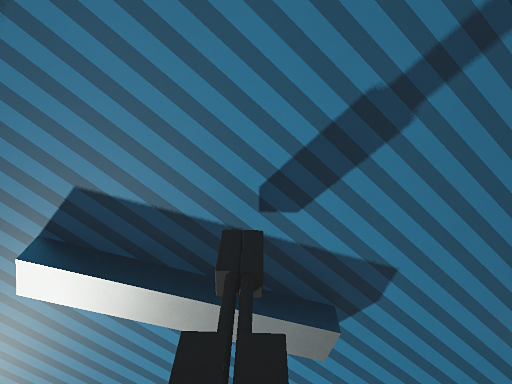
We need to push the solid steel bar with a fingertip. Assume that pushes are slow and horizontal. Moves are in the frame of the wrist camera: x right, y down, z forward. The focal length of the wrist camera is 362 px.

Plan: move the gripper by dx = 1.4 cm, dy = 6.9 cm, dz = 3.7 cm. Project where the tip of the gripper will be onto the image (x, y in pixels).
(269, 354)

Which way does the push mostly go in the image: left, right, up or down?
down

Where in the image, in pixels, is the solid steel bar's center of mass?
(186, 300)

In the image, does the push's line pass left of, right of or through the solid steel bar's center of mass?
Right of it

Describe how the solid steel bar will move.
It slides, and turns clockwise by about 25° (seen from above).

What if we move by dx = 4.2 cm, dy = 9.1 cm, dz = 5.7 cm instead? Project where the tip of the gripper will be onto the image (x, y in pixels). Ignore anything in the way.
(312, 375)
